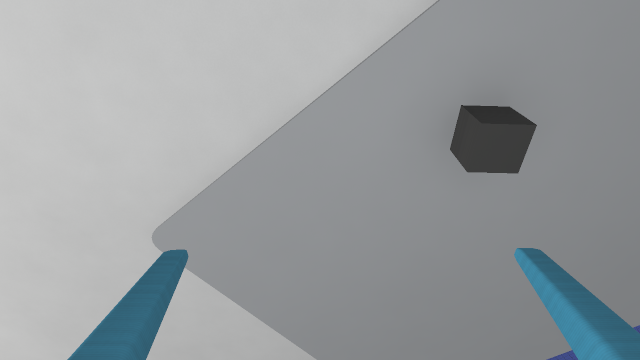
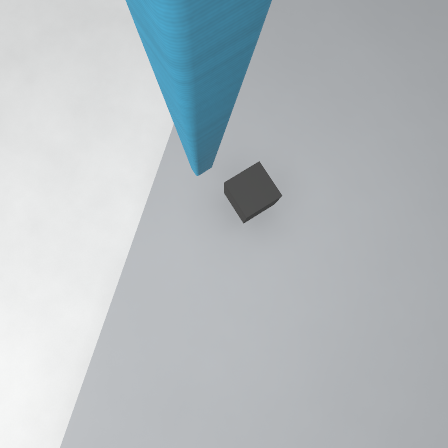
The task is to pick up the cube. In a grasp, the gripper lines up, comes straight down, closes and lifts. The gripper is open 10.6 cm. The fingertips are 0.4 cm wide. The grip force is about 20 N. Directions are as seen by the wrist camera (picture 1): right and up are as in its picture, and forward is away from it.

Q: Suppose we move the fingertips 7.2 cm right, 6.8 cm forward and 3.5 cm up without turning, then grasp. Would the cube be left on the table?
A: Yes.

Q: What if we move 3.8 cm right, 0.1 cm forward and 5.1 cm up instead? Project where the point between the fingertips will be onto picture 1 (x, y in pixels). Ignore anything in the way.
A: (467, 96)

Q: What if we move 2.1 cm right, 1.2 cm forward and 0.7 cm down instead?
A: (406, 265)

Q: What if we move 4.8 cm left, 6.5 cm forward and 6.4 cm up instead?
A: (247, 101)

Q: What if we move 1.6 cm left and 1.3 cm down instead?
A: (302, 292)

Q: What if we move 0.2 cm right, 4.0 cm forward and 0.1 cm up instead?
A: (347, 231)

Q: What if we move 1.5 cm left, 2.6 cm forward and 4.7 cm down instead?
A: (308, 356)

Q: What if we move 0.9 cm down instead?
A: (352, 282)

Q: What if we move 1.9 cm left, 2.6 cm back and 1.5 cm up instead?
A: (283, 214)
